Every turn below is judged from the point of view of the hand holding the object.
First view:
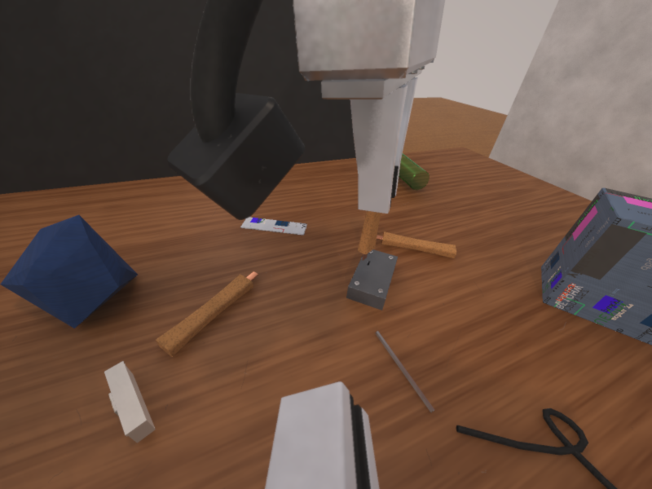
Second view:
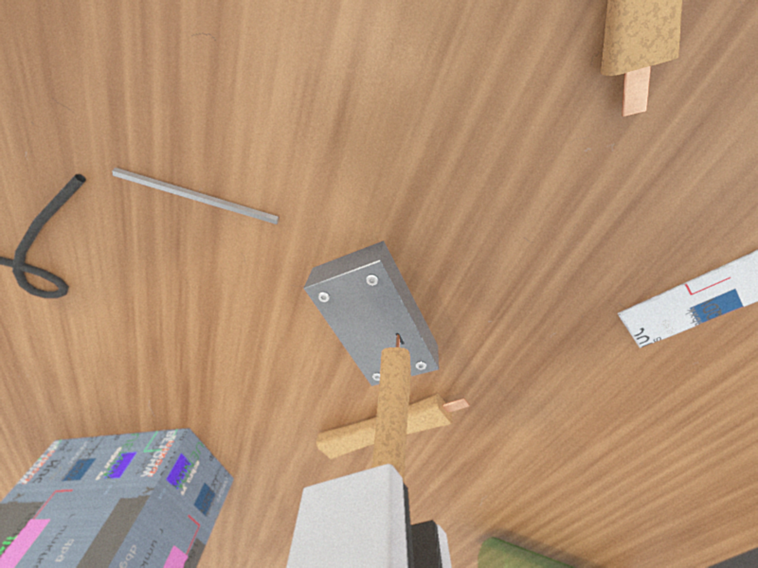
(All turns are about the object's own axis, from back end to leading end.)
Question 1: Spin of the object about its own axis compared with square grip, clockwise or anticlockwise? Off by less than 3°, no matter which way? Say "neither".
clockwise
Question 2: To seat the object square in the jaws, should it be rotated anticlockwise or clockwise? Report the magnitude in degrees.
anticlockwise, 21°
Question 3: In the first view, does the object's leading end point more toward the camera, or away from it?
away
